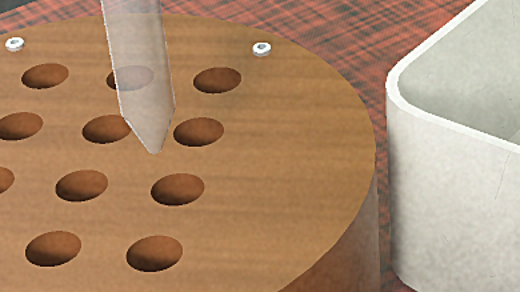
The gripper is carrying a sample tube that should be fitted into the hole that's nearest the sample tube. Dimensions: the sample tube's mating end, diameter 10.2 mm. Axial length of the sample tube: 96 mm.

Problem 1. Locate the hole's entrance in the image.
(154, 253)

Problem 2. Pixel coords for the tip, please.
(155, 149)

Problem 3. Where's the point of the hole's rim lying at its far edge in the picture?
(151, 236)

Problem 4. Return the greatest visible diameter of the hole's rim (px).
57

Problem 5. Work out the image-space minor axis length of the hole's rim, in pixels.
36

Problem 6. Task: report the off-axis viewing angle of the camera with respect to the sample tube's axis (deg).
56

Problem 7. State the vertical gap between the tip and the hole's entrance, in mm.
21

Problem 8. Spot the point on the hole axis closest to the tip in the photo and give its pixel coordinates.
(138, 164)

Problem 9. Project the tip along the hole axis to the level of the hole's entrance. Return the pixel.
(170, 238)

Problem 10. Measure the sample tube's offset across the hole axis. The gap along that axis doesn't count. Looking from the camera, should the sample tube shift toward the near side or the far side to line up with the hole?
Near side

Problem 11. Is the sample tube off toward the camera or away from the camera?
away from the camera
